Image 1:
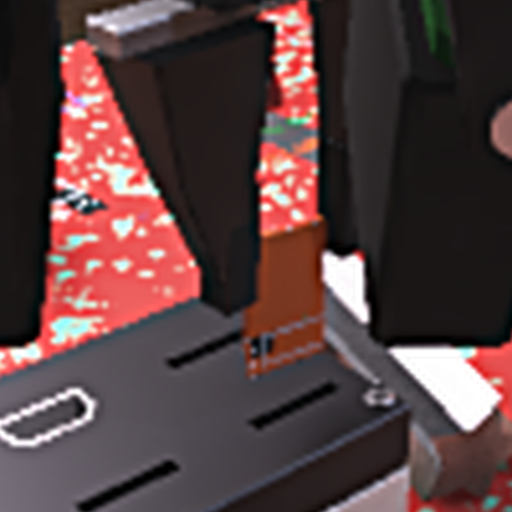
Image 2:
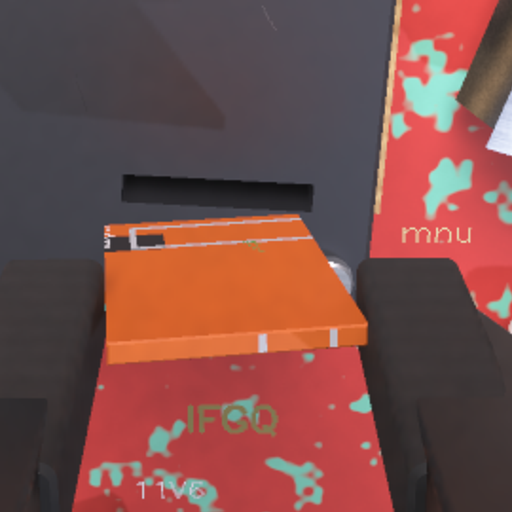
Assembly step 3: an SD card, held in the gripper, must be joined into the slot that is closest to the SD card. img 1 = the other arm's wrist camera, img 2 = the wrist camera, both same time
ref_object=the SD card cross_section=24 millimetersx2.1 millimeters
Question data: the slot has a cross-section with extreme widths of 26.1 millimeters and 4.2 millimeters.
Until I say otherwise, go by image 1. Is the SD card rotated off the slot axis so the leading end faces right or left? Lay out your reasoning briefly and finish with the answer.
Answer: Leading end at (286, 362)
30 mm back along its center line: (284, 237)
If it were straight, that would be at (288, 248)
The difference has a component of 3.6 px left
At about 4.52 px/mm, that's 3.6 / 4.52 = 0.8 mm
Its tail end leans asin(0.8 / 30) = 2° that way, so its leading end points right
Final answer: Right
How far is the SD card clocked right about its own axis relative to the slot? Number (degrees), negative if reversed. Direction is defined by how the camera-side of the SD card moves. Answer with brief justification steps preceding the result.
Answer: Across its leading end, its midline runs from (248, 376) to (322, 349)
Matched to the slot, that would run from (245, 375) to (324, 349)
So it's rolled about 4° right
Final answer: 4
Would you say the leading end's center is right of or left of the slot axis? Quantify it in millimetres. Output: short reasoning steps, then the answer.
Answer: Leading end at (286, 362), slot at (295, 405)
Gap along the axis ≈ 12.2 mm
Pushed straight in, it lands at (285, 405)
Its miss has a component of 10.1 px left
Scale that way ≈ 4.26 px/mm
Offset = 10.1 / 4.26 = 2.4 mm
Final answer: 2.4 mm left
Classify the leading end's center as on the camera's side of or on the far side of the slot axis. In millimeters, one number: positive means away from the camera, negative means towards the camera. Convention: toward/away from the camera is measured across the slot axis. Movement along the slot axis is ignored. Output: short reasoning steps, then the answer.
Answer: Image 1: leading end at (286, 362), slot at (295, 405)
Image 2: leading end at (202, 227), slot at (217, 193)
Let g be the gap along the axis, d the offset away from image 1's camera, and s the offset to the right in image 1
s ≈ -2.4 mm
In image 1 it looks 9.8 mm out along the axis: 0.81 g + 0.58 d = 9.8
In image 2 it looks 4.2 mm out along the axis: 0.45 g - 0.64 d + 0.62 s = 4.2
Solving: g = 12.3 mm, d = -0.3 mm
Final answer: -0.3
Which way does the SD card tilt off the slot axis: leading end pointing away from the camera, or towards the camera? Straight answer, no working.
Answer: Towards
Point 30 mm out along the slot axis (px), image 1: (297, 296)
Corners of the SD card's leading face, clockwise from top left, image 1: (244, 375), (319, 347), (325, 350), (251, 377)
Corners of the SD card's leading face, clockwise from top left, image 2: (104, 224), (297, 213), (297, 229), (104, 241)
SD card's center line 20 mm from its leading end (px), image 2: (222, 292)
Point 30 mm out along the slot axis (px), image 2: (215, 323)
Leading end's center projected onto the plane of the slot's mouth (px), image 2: (204, 182)
